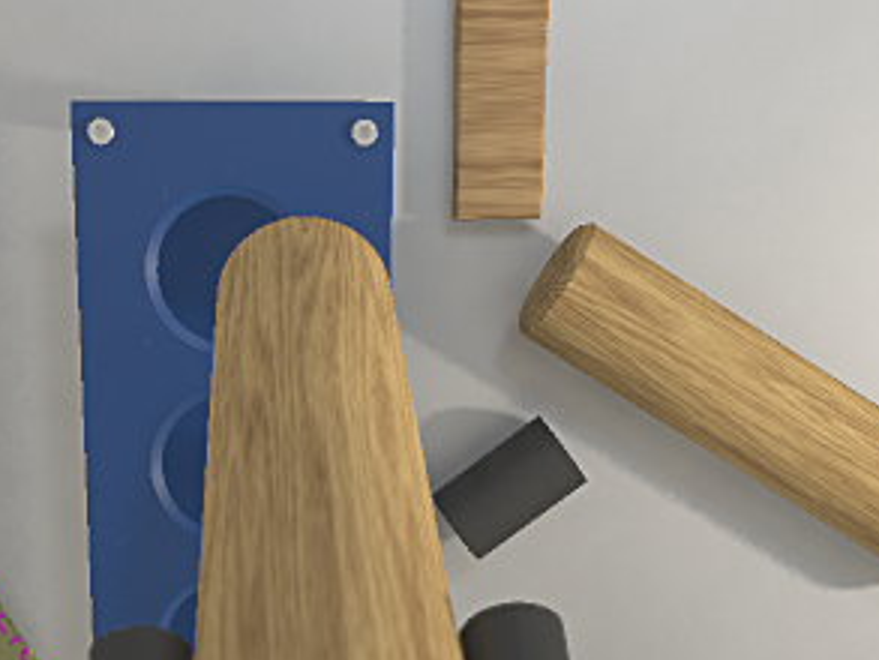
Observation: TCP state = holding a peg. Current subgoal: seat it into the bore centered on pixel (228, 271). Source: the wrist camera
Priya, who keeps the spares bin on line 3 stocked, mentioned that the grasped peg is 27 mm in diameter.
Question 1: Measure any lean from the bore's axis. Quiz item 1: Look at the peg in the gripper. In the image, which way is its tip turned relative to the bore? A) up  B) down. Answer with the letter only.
A

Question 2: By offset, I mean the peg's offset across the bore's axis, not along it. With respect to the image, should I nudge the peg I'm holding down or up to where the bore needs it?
up

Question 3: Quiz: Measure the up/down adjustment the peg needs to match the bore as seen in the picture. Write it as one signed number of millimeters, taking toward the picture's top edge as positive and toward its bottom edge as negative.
+1.4 mm

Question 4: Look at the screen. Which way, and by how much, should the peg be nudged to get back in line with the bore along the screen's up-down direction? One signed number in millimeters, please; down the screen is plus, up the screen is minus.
-1.4 mm

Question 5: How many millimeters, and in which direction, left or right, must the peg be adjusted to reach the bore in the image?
13.9 mm, left

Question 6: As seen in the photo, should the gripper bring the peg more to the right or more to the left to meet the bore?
It should bring it more to the left.

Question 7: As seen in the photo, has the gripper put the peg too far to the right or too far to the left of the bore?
It has put it too far to the right.
